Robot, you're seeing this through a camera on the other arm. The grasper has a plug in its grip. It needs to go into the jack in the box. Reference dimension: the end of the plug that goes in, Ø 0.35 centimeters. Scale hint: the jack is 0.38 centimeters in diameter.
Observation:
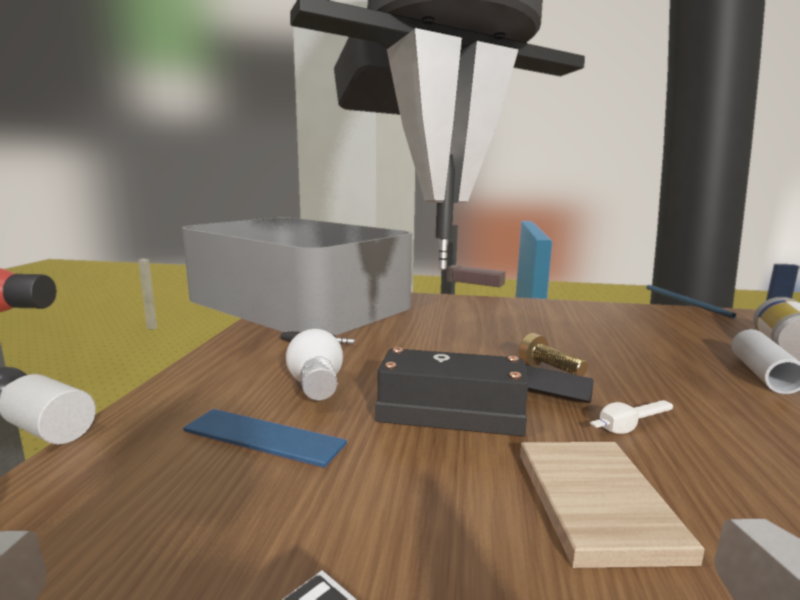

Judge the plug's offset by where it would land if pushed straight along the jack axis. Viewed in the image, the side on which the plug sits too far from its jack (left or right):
Left
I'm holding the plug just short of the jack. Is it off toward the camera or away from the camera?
It's off toward the camera.
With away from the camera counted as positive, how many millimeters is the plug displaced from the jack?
-2.7 mm
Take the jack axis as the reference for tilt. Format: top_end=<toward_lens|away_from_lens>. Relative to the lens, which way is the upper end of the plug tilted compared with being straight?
top_end=away_from_lens
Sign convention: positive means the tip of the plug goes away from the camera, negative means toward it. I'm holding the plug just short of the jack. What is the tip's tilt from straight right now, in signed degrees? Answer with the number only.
-6
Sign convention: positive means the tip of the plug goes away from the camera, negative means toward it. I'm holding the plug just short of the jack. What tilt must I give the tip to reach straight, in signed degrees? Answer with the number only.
6
